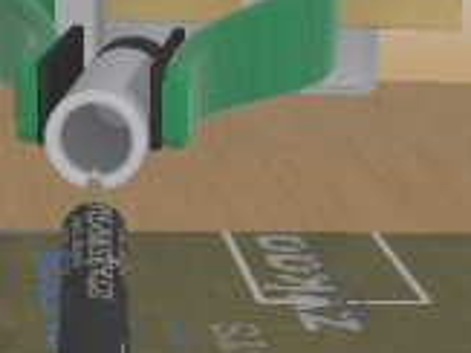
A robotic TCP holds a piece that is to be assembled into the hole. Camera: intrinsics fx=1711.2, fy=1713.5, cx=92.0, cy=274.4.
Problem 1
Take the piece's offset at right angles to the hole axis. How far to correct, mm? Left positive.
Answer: 4 mm
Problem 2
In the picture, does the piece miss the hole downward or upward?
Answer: It misses upward in the picture.
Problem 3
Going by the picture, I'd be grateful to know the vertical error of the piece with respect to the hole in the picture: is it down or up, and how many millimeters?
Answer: Up, 1 mm
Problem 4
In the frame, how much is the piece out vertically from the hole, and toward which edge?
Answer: 1 mm, toward the top edge
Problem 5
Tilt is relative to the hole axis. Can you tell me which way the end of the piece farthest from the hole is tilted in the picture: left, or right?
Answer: Right
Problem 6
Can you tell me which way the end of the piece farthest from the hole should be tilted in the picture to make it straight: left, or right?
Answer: Left
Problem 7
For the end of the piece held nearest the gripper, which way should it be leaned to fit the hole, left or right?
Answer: left
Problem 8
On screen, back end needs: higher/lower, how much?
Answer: Higher, 11°
